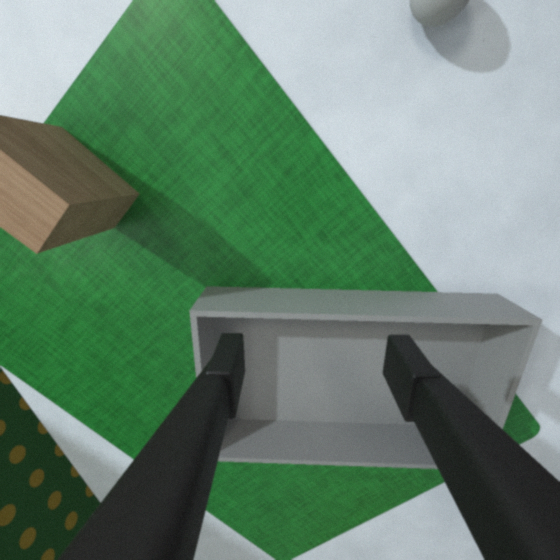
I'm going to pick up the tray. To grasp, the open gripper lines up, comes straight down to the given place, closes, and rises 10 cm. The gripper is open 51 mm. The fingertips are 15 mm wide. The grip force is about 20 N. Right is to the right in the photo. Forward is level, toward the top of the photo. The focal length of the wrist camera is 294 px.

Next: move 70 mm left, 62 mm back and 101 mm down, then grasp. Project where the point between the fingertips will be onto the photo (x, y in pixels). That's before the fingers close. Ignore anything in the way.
(209, 344)

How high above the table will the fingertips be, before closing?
12 mm

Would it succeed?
Yes

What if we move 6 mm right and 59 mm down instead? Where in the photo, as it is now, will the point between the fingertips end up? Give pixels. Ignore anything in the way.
(316, 291)

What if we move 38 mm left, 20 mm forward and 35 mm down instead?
(226, 271)
